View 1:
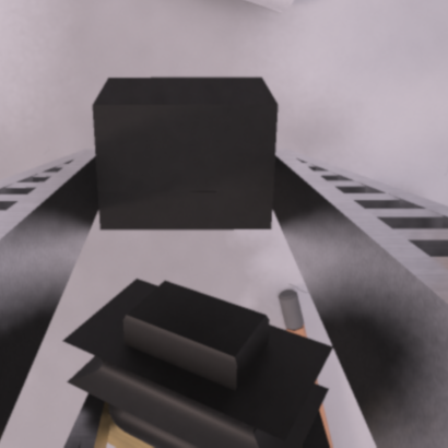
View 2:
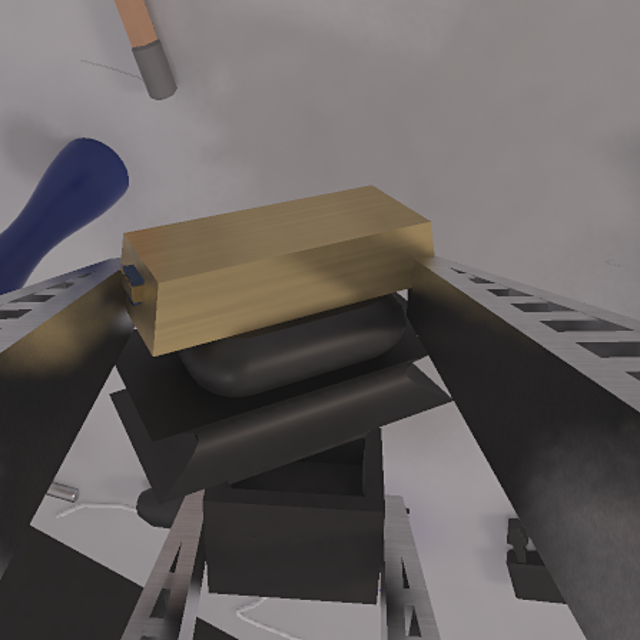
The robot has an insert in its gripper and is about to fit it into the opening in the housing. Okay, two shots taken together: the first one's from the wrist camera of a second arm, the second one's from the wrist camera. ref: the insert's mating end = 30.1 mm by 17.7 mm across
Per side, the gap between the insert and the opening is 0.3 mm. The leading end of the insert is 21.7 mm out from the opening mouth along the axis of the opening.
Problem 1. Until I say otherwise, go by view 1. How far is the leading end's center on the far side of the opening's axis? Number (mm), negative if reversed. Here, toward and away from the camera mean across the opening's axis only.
-15

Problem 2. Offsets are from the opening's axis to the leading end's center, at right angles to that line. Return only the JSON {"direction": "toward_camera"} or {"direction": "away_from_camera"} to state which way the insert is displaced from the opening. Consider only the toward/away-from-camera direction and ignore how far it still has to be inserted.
{"direction": "toward_camera"}

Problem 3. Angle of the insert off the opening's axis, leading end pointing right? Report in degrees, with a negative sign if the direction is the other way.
0

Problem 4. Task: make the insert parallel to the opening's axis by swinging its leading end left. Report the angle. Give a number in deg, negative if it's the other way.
0

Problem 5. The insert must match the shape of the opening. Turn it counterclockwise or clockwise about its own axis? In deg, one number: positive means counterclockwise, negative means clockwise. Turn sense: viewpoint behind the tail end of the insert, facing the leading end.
-31

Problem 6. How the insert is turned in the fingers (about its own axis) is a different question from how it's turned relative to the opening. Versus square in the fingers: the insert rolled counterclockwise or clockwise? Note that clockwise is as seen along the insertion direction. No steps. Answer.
Counterclockwise

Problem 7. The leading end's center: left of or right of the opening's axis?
Right

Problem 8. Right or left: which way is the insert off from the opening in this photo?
It's off to the right.
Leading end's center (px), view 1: [196, 314]
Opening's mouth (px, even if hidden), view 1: [185, 204]
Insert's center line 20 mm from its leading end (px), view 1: [196, 381]
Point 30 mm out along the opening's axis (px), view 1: [186, 306]
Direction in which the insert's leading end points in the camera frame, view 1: [-0.01, -0.93, -0.36]
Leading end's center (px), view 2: [281, 432]
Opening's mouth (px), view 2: [297, 462]
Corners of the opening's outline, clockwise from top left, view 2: [235, 431], [364, 438], [365, 496], [223, 488]
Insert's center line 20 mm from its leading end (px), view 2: [280, 347]
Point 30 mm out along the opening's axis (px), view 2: [299, 353]
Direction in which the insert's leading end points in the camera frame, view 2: [-0.01, 0.89, 0.45]
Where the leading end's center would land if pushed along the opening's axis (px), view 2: [281, 512]
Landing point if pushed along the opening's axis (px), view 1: [196, 233]

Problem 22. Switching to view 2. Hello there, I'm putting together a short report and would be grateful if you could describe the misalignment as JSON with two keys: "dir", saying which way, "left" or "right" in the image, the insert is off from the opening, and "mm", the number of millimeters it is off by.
{"dir": "left", "mm": 3}
